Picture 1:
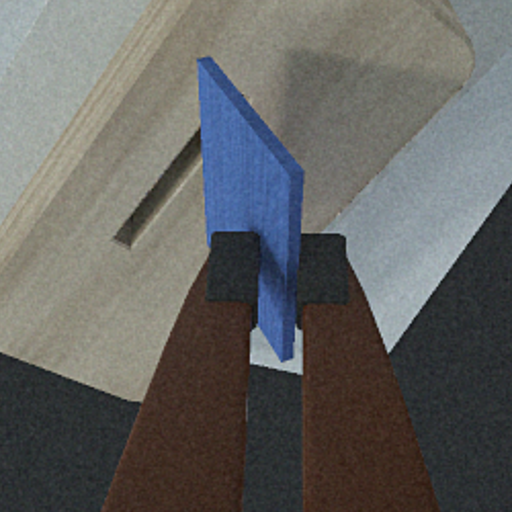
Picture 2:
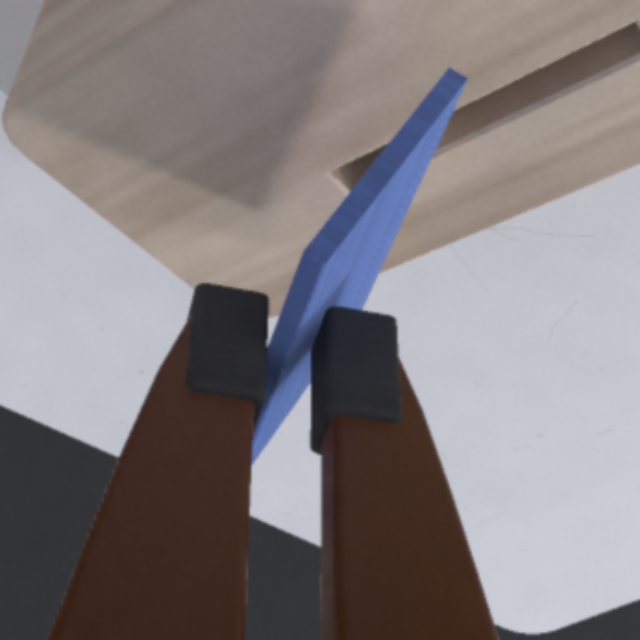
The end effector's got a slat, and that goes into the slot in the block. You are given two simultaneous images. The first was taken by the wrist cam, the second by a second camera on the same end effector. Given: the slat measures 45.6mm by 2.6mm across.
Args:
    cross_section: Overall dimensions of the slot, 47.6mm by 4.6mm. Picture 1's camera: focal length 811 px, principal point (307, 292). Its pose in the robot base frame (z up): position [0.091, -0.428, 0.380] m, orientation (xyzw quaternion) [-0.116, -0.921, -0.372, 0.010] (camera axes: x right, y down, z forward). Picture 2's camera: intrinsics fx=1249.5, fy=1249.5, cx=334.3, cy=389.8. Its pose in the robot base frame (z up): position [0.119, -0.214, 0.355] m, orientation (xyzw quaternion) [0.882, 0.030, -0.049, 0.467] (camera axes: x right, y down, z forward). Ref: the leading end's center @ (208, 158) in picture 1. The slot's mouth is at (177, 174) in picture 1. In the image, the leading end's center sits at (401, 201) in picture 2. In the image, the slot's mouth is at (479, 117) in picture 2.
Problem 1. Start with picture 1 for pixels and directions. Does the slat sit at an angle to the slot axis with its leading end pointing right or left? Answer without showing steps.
Left
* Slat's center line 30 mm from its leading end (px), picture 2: (296, 342)
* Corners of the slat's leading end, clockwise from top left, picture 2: (449, 66), (468, 77), (362, 310), (347, 301)
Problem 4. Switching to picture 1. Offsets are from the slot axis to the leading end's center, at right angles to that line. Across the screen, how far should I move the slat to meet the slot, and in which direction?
6.4 mm to the left
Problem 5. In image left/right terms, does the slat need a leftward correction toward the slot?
Yes
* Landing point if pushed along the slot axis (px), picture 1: (207, 134)
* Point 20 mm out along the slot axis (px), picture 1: (176, 232)
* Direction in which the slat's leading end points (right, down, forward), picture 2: [0.45, -0.65, 0.61]
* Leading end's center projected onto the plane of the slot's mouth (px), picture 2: (406, 153)
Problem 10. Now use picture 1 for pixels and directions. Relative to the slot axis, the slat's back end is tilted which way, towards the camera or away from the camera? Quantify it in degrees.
Away, 2°
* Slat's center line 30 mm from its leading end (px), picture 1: (272, 250)
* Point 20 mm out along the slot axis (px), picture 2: (471, 230)
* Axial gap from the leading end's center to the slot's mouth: 8.9 mm
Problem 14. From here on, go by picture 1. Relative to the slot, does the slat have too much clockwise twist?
No.
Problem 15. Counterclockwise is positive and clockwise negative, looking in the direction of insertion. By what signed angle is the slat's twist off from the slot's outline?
+37°
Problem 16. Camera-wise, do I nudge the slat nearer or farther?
farther
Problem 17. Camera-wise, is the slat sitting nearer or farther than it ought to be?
nearer
